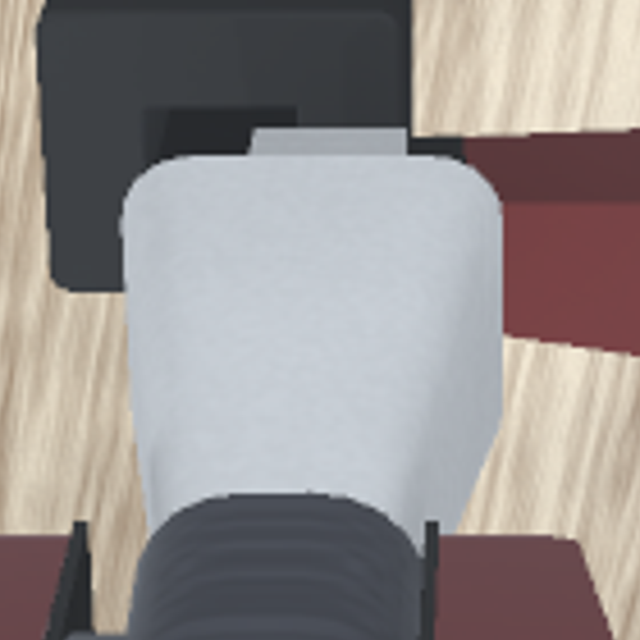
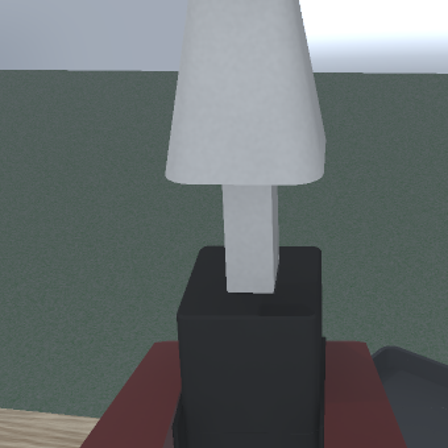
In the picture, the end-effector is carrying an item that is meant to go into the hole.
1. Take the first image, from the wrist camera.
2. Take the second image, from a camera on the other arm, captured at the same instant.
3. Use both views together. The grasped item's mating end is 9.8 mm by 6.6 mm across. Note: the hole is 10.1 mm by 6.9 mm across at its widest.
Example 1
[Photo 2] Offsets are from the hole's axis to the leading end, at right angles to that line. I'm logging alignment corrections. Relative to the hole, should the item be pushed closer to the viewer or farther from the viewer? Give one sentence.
It should be pushed farther from the viewer.
